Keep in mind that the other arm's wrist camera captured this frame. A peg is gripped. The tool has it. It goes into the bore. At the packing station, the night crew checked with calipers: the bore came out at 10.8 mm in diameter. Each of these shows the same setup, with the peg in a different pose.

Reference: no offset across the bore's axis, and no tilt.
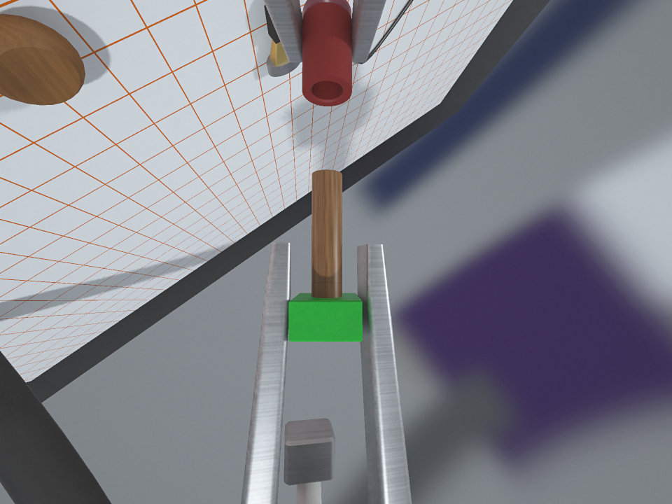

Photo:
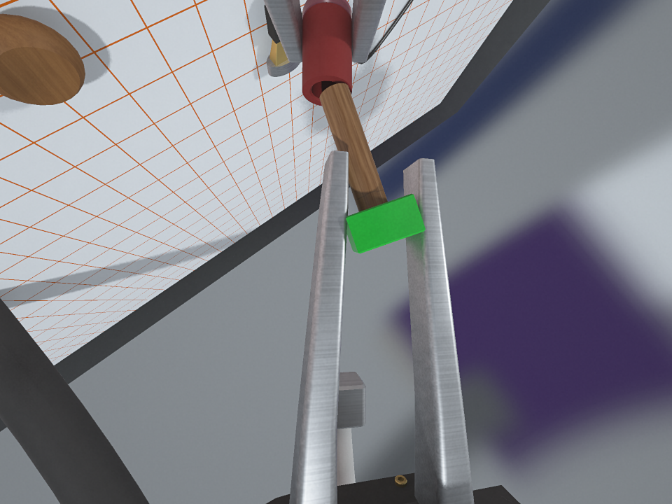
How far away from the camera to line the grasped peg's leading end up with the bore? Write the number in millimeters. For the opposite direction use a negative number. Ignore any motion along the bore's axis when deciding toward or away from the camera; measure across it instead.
2.4

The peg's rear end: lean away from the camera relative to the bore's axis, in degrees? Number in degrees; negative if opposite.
4

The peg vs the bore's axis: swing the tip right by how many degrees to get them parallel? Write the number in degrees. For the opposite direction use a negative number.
19
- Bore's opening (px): (327, 92)

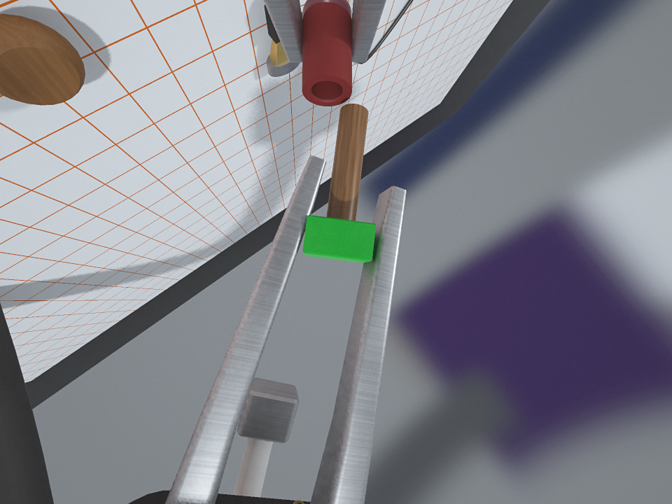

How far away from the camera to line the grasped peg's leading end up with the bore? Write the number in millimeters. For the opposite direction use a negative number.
-4.6

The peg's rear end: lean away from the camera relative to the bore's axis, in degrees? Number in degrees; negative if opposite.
-2

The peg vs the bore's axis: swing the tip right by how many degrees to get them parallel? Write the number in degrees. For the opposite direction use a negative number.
-7
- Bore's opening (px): (327, 92)

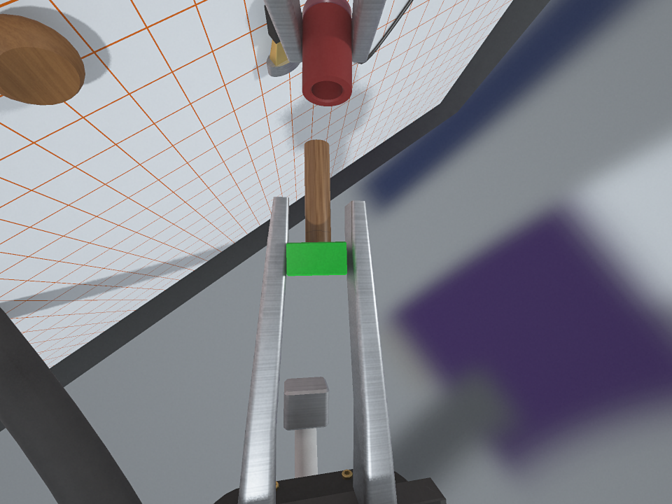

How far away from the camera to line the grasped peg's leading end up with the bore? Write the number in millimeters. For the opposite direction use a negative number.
-18.9

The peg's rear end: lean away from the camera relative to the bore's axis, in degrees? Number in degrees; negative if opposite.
-2

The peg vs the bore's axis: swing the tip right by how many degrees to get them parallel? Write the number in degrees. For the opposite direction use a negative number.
1
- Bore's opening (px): (327, 92)

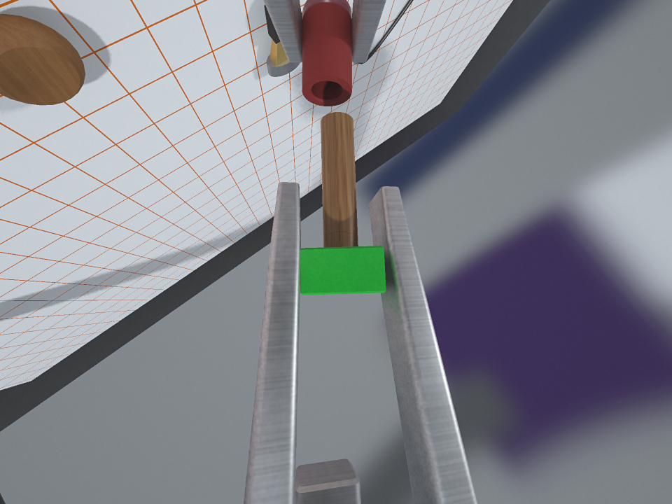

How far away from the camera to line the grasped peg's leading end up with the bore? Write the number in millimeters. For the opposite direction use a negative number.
7.9

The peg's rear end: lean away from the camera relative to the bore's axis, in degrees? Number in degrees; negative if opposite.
-5

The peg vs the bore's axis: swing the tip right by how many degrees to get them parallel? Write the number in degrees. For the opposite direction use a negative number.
2
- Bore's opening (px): (327, 92)
